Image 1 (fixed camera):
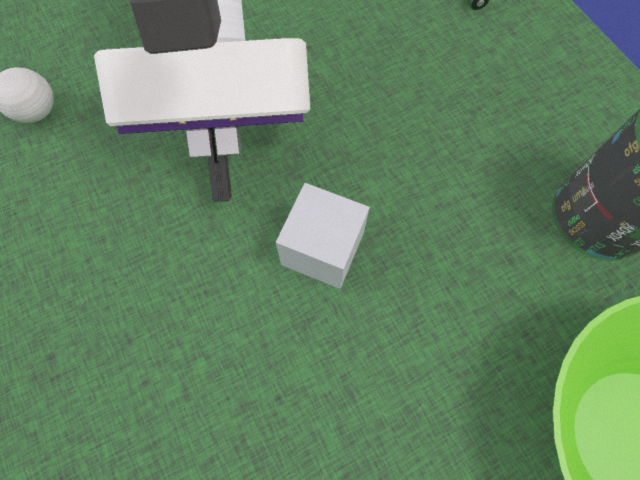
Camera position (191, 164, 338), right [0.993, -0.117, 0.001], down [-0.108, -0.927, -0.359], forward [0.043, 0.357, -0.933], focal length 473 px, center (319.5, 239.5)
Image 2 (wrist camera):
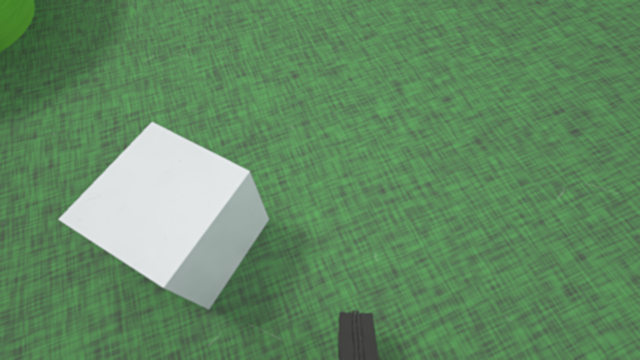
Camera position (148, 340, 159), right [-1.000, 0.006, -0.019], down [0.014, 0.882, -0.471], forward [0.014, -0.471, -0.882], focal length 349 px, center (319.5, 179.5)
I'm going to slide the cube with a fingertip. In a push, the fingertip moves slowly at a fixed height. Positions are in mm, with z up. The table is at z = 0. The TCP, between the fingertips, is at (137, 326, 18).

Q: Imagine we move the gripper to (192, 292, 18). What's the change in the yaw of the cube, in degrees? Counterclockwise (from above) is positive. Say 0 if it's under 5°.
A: 0

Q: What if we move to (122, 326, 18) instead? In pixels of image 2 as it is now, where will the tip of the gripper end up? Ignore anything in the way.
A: (394, 324)

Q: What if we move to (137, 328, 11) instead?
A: (353, 329)
